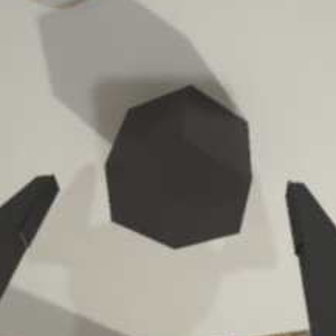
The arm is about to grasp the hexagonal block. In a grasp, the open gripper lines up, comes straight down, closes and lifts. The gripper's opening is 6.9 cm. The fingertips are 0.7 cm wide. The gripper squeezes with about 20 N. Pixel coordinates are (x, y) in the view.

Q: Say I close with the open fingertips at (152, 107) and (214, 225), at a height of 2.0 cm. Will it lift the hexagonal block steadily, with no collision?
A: Yes
